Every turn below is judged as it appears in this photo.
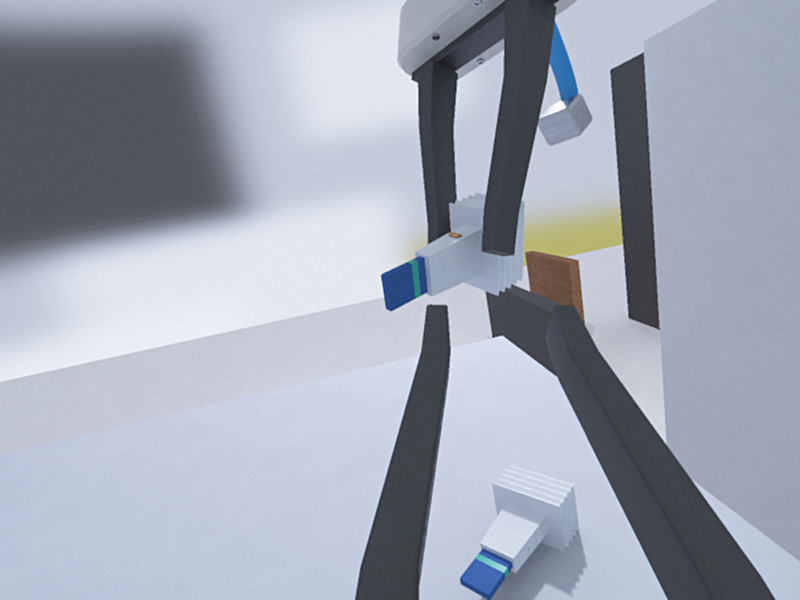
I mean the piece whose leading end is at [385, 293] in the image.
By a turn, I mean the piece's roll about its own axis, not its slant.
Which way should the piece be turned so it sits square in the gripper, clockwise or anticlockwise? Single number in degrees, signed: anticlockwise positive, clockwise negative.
21.1
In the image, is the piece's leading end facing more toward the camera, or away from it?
toward
